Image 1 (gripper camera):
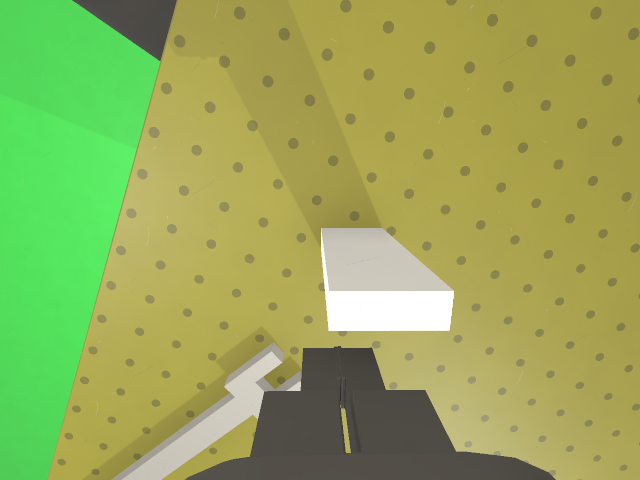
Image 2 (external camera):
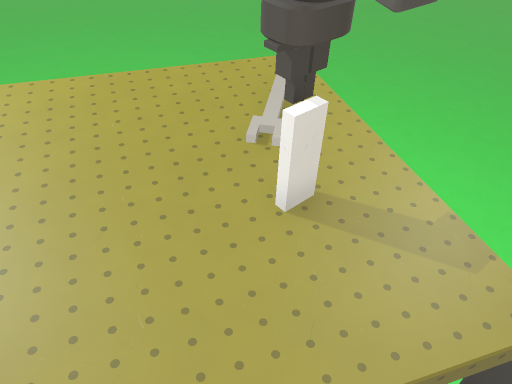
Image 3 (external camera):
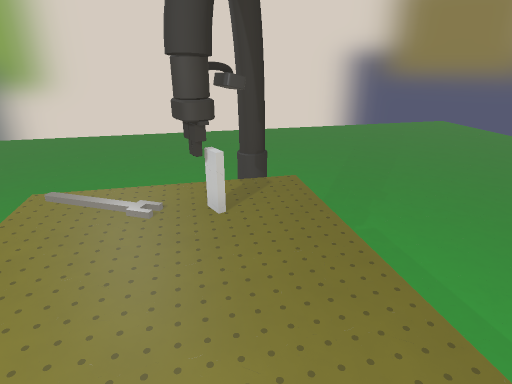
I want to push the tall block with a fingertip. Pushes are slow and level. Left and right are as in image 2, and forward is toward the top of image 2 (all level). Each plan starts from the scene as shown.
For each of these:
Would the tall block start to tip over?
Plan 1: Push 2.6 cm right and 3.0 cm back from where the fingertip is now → Yes
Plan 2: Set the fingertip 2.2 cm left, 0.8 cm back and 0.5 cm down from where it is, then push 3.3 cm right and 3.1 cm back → Yes
